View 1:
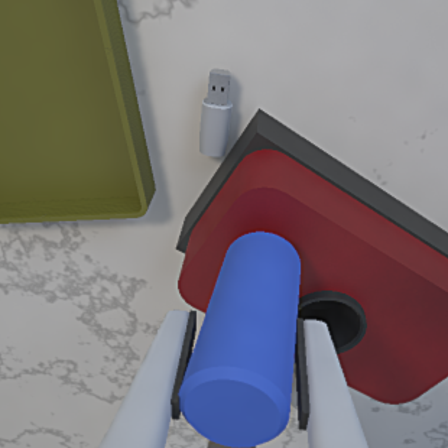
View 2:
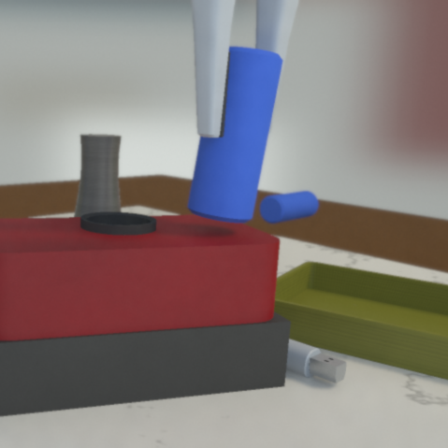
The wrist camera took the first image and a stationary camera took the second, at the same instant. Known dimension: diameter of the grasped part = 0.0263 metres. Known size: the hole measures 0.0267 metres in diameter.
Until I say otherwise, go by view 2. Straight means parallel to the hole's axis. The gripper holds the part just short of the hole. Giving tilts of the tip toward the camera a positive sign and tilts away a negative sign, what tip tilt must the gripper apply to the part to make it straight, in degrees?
-2°
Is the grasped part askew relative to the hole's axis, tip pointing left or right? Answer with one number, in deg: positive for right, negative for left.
-7
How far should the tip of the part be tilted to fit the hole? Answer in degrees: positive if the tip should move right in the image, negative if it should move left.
+7°
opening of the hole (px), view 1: (325, 327)
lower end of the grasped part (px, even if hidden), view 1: (262, 262)
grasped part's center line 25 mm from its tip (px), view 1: (254, 306)
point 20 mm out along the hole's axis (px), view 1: (330, 368)
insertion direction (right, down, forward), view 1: [0.07, -0.57, 0.82]
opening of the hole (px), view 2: (118, 218)
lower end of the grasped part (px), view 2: (218, 216)
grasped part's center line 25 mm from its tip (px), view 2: (230, 156)
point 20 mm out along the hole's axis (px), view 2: (120, 169)
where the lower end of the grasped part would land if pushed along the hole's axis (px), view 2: (218, 222)
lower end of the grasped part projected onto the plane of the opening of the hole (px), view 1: (263, 258)
